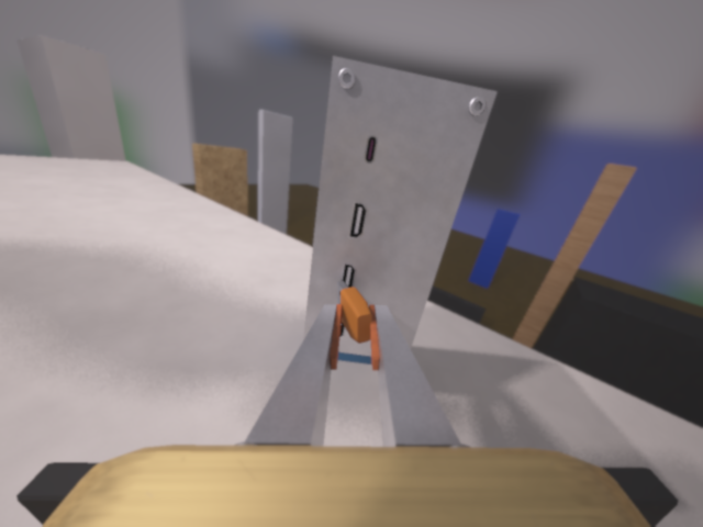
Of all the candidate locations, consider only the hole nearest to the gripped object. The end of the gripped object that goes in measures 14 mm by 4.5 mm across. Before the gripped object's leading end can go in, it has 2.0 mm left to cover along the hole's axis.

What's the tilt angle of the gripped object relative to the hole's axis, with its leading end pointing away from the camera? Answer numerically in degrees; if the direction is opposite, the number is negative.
3
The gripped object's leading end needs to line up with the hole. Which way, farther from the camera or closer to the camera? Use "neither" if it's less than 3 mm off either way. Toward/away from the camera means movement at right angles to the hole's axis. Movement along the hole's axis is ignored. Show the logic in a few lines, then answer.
Leading end at [342, 294], hole at [348, 279]
Gap along the axis ≈ 2.0 mm
Pushed straight in, it lands at [342, 292]
Its miss has a component of 13.5 px farther from the camera
Scale that way ≈ 1.87 px/mm
Offset = 13.5 / 1.87 = 7.2 mm
Answer: closer
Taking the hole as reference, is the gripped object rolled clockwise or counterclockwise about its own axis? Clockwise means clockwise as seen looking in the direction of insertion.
counterclockwise
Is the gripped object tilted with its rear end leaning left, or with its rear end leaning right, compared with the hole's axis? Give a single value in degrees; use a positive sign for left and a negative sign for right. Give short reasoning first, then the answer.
Leading end at [342, 294]
20 mm back along its center line: [357, 317]
If it were straight, that would be at [339, 320]
The difference has a component of 17.8 px right
At about 2.51 px/mm, that's 17.8 / 2.51 = 7.1 mm
Its rear end leans asin(7.1 / 20) = 21° that way, so its leading end points left
Answer: -21
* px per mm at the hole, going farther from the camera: 1.9
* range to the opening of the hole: 11.9 cm
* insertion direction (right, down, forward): [0.00, -0.42, 0.91]
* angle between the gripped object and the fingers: 21°
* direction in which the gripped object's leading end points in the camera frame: [-0.36, -0.38, 0.85]
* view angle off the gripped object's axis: 34°
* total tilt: 21°
